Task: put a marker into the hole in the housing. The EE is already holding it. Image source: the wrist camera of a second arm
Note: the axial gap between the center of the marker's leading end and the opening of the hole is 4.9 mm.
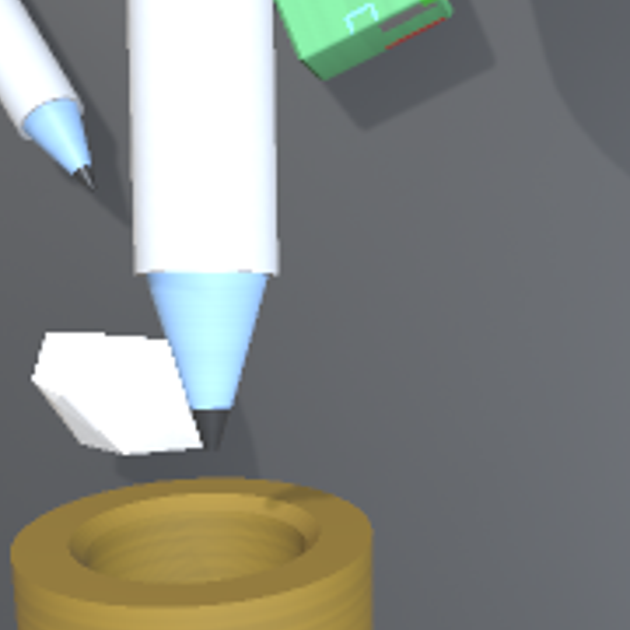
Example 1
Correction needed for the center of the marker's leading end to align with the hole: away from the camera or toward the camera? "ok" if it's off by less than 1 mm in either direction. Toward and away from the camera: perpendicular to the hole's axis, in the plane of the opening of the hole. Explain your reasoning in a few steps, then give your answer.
Leading end at (211,451), hole at (197,533)
Gap along the axis ≈ 4.9 mm
Pushed straight in, it lands at (213,507)
Its miss has a component of 25.0 px away from the camera
Scale that way ≈ 4.32 px/mm
Offset = 25.0 / 4.32 = 5.8 mm
=> Toward

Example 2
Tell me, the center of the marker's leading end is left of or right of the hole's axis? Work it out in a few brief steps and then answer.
Leading end at (211,451), hole at (197,533)
Gap along the axis ≈ 4.9 mm
Pushed straight in, it lands at (213,507)
Its miss has a component of 17.6 px right
Scale that way ≈ 12.68 px/mm
Offset = 17.6 / 12.68 = 1.4 mm
=> Right

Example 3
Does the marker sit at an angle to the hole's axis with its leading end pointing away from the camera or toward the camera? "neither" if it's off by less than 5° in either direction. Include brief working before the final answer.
If it were straight, the marker would be seen about 73° from end-on
It's seen about 85° from end-on
Its back end leans 85 - 73 = 12° away from the camera, so its leading end points toward the camera
=> Toward

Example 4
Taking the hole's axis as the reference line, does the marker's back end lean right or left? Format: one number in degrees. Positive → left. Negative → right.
-1

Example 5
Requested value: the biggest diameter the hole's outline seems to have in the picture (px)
221

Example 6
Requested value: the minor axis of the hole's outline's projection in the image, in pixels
77

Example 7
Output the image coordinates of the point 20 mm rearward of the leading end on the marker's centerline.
(205,205)

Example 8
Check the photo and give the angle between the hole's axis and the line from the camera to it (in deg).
69

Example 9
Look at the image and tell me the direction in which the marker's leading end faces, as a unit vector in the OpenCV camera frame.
[0.01, 1.00, 0.07]

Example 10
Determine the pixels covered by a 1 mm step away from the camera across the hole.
4.6

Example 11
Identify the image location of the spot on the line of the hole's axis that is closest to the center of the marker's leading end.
(194,474)
